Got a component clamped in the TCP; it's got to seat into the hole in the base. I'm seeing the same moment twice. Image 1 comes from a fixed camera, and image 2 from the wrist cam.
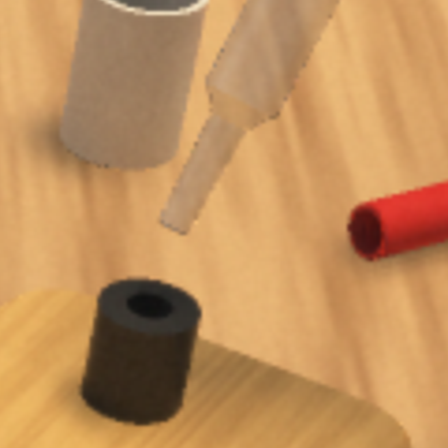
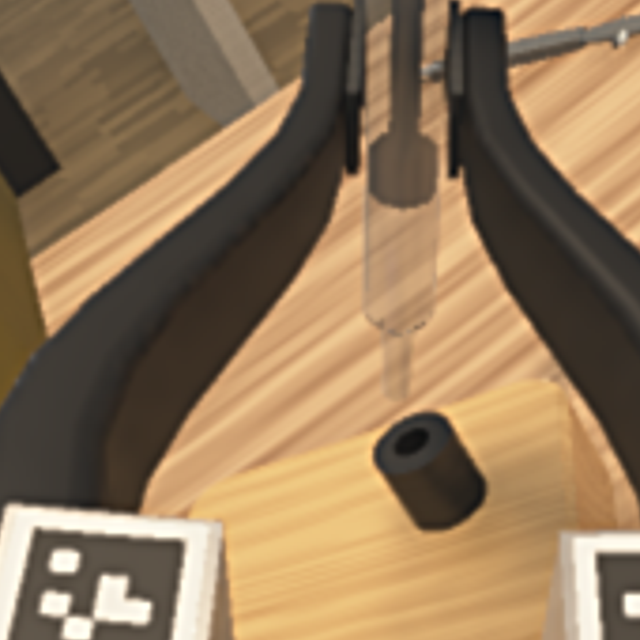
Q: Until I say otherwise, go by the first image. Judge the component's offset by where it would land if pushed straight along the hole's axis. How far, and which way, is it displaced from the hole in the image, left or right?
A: 0.8 mm right
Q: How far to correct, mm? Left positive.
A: 0.8 mm
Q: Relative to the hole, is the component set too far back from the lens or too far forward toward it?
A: Too far back from the lens, 2.2 mm.
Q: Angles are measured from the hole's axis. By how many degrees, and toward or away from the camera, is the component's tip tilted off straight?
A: 23 degrees, toward the camera.
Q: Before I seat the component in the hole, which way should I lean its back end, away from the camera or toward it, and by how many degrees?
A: Toward the camera, by 23 degrees.
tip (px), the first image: (172, 228)
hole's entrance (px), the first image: (149, 306)
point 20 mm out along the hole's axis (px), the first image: (178, 166)
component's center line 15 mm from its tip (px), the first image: (230, 119)
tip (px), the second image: (396, 390)
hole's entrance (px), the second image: (411, 442)
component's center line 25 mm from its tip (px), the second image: (400, 270)
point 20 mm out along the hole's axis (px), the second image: (352, 349)
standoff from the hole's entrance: 10.3 mm
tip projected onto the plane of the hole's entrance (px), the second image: (425, 437)
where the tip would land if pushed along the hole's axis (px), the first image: (157, 298)
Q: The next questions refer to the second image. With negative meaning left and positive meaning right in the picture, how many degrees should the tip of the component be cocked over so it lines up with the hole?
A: 21°
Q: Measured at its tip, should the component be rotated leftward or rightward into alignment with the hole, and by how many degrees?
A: Rightward, 21°
